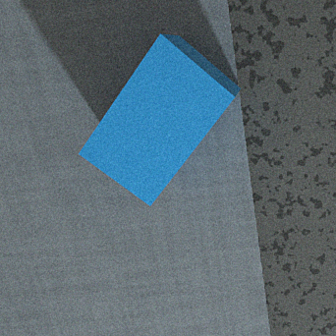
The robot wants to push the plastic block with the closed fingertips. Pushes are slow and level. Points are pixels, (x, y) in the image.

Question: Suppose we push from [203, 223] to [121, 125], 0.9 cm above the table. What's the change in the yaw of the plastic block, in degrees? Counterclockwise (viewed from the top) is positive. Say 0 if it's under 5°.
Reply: -50
